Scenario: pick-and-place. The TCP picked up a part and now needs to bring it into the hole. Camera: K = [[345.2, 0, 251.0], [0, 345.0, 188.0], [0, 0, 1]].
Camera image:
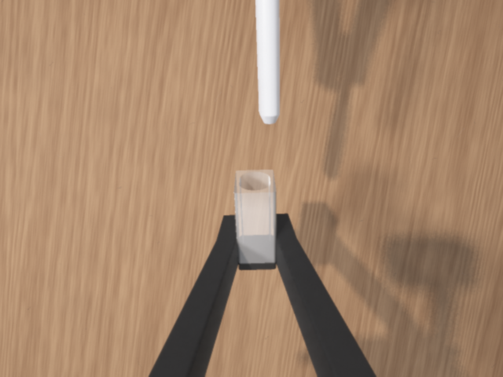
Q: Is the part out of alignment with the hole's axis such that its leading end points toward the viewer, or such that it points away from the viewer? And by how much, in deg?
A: 0.0°
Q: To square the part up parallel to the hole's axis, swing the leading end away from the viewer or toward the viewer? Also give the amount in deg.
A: 0.0°
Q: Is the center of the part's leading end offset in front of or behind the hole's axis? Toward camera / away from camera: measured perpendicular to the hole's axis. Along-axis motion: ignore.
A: Behind
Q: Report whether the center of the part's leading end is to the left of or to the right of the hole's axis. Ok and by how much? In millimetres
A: Right, 6.8 mm
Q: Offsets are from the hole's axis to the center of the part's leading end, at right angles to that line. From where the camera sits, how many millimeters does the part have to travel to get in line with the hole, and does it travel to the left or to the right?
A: 6.8 mm, to the left
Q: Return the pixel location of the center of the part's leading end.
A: [269, 121]
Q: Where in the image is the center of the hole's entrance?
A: [254, 180]
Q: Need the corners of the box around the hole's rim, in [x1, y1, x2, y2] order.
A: [239, 171, 270, 190]
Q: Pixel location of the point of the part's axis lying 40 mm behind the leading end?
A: [267, 17]
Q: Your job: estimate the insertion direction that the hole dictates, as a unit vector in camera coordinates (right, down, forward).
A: [0.03, 0.89, 0.45]
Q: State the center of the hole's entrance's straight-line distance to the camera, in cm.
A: 15.0 cm
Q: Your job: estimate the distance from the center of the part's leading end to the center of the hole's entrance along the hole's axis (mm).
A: 23.5 mm
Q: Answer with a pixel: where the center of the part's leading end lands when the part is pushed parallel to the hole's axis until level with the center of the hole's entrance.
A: [269, 171]
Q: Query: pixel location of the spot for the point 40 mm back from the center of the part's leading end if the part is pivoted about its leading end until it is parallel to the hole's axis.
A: [268, 17]
